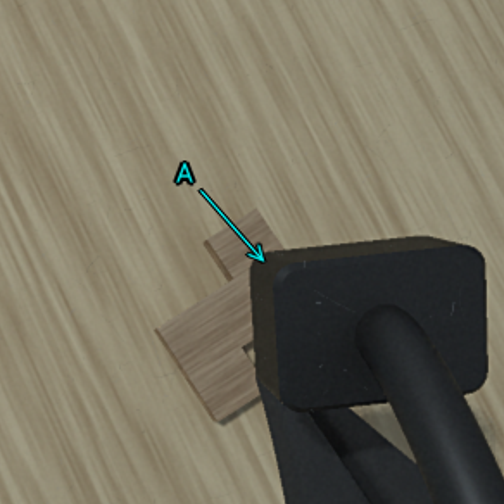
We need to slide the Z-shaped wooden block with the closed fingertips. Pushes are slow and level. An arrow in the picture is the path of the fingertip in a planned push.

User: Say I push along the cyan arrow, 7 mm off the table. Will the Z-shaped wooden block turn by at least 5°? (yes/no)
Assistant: yes
